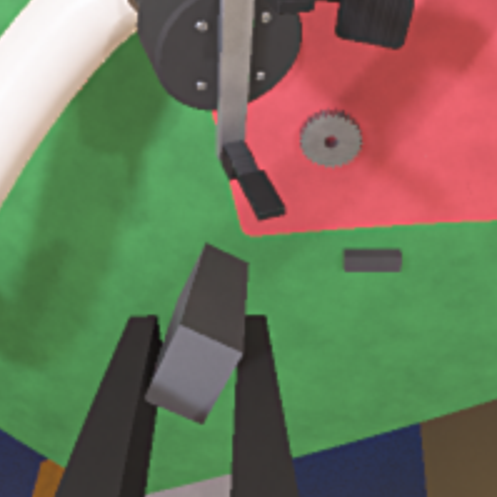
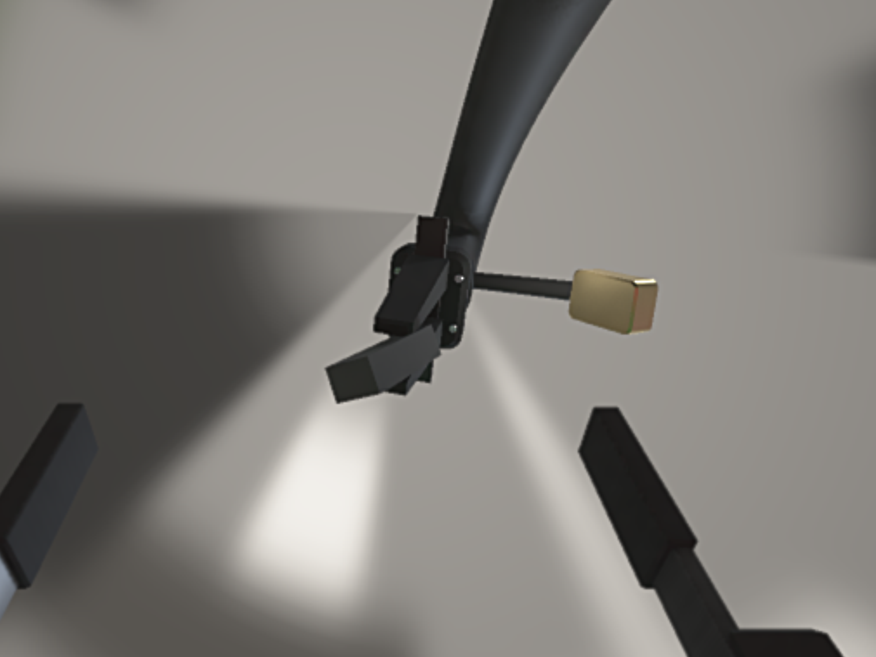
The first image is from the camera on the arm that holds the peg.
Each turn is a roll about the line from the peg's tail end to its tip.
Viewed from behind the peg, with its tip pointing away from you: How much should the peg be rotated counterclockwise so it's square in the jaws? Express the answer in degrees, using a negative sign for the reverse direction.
27

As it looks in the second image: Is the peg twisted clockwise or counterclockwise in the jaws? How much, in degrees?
Counterclockwise, 27°

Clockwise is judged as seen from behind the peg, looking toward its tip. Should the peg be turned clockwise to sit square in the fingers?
No

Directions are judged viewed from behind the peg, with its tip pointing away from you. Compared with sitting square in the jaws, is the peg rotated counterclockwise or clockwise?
Clockwise
